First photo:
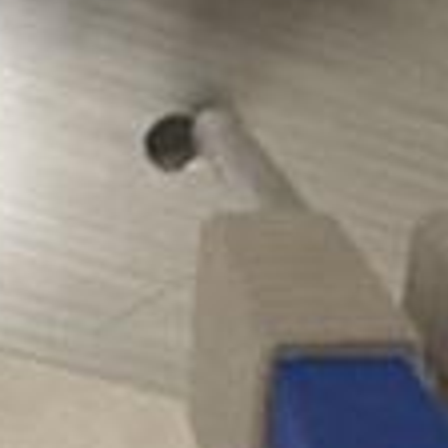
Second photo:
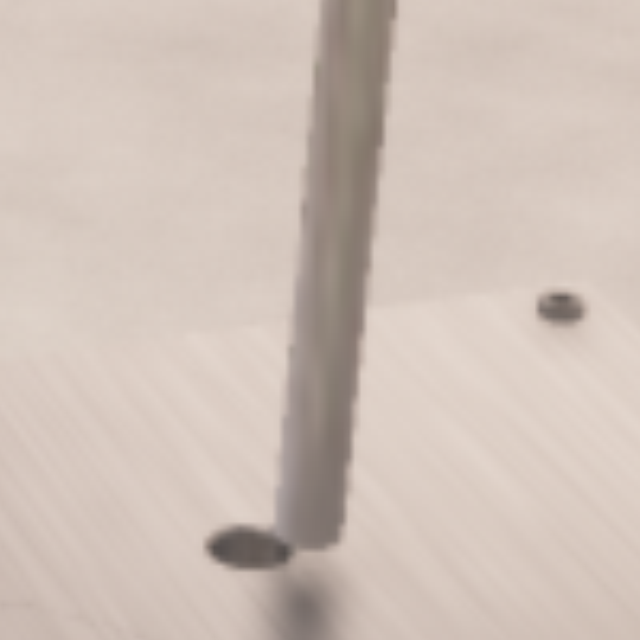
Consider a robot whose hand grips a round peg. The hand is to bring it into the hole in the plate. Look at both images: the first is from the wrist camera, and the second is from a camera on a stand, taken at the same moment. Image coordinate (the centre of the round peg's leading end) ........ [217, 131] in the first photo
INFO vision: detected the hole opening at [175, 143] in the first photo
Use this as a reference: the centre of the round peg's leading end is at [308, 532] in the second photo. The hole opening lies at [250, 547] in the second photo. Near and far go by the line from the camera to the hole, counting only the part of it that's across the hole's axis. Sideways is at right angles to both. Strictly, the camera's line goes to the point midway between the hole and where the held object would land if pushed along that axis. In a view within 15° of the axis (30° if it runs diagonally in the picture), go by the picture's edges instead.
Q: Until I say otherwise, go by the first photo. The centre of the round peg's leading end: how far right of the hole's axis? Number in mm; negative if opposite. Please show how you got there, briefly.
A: Tip at [217, 131], hole at [175, 143]
Gap along the axis ≈ 2.3 mm
Pushed straight in, it lands at [212, 124]
Its miss has a component of 42.2 px right
Scale that way ≈ 9.88 px/mm
Offset = 42.2 / 9.88 = 4.3 mm
Answer: 4.3
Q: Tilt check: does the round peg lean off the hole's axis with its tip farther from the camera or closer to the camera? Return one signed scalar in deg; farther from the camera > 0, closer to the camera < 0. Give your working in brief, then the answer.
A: If it were straight, the round peg would be seen about 22° from end-on
It's seen about 21° from end-on
Its tail end leans 22 - 21 = 1° closer to the camera, so its tip points farther from the camera
Answer: 1
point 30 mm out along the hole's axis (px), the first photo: [236, 255]
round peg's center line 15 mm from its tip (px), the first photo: [251, 177]
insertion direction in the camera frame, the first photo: [-0.05, -0.40, 0.92]
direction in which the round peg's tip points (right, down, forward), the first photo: [-0.06, -0.38, 0.92]
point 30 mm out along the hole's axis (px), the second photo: [272, 165]
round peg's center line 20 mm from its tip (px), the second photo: [332, 279]
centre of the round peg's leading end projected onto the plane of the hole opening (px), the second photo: [306, 560]
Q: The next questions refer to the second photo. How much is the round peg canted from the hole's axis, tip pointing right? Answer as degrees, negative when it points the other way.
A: -1
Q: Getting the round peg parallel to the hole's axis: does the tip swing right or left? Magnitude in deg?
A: 1° right
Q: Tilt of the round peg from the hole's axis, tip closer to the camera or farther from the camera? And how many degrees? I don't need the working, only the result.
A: 1° closer
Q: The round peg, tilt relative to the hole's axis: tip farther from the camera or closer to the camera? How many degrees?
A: 1° closer
